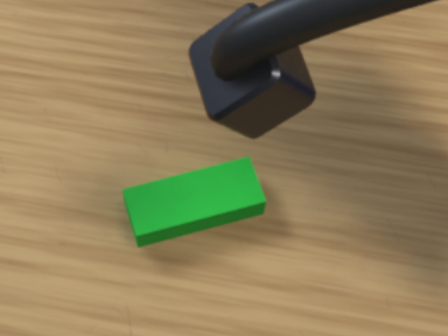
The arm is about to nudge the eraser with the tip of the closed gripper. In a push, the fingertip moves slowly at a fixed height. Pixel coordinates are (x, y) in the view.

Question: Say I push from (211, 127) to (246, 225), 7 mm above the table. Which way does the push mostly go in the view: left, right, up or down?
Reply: down

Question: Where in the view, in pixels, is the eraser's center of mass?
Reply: (193, 201)

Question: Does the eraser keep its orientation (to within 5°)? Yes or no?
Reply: No
